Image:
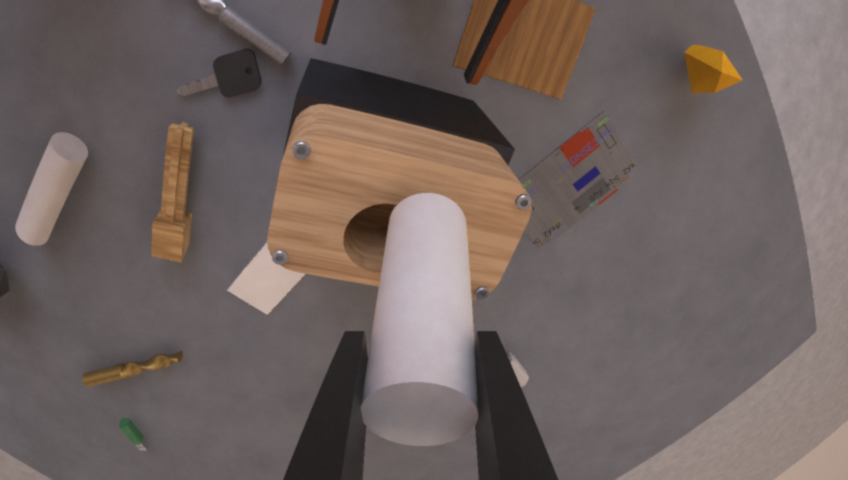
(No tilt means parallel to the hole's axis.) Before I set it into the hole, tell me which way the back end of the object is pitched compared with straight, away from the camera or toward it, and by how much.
Away from the camera by 1.8°
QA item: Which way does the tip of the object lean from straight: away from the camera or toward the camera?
The tip leans 1.8° toward the camera.
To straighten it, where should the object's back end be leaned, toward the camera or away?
It should be leaned toward the camera.
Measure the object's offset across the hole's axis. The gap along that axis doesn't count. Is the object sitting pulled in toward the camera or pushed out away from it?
Pulled in toward the camera, 6.8 mm.
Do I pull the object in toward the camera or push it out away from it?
Push it out away from the camera, 6.8 mm.
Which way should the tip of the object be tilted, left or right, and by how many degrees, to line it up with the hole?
Left, 10.4 degrees
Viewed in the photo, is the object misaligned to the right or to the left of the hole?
Right
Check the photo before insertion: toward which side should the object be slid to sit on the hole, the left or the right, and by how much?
The left, 15.2 mm
